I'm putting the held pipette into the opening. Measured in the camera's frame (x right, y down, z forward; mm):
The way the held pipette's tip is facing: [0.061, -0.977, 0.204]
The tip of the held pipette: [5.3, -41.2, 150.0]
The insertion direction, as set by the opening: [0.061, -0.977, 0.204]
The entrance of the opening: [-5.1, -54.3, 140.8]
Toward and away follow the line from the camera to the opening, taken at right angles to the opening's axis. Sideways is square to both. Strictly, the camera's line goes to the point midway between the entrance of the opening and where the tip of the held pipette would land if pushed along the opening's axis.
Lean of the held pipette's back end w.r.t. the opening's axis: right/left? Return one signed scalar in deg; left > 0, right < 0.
0.0
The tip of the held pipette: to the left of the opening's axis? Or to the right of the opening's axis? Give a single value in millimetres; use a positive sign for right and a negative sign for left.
11.4
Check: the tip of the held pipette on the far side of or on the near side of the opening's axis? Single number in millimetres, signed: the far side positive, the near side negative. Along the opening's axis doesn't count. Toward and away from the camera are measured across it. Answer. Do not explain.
11.3
